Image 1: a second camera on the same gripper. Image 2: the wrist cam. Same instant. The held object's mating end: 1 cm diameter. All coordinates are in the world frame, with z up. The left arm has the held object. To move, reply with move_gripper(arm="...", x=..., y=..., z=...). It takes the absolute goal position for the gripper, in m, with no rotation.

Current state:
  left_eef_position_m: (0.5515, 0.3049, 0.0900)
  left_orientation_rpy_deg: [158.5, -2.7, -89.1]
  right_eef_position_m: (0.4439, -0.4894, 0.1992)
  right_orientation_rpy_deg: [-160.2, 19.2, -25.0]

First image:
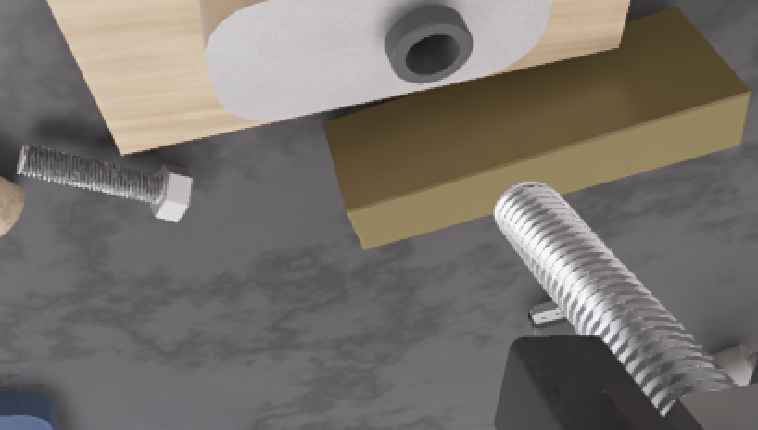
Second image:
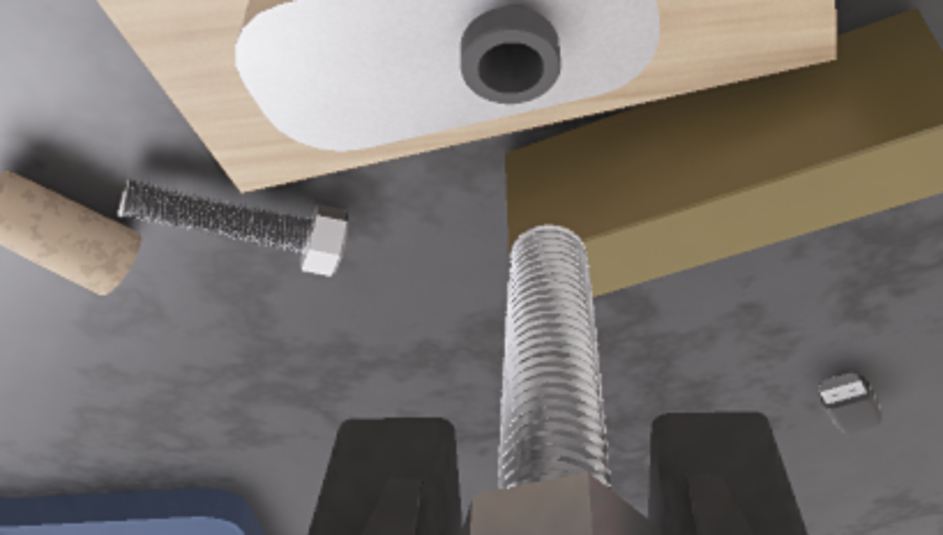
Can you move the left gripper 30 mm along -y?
move_gripper(arm="left", x=0.5515, y=0.2749, z=0.0900)

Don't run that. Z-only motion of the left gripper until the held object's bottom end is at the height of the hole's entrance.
move_gripper(arm="left", x=0.5515, y=0.3049, z=0.0526)
